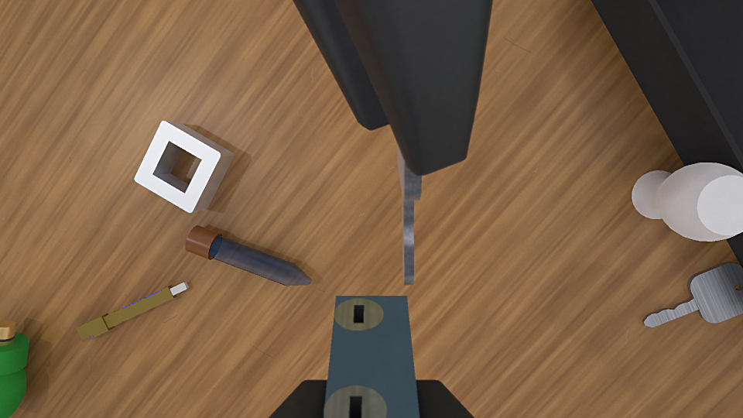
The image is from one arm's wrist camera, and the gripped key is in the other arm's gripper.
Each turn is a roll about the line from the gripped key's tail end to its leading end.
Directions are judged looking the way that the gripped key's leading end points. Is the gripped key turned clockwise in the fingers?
yes
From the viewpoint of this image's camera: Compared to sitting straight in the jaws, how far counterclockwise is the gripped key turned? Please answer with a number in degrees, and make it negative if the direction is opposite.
-17
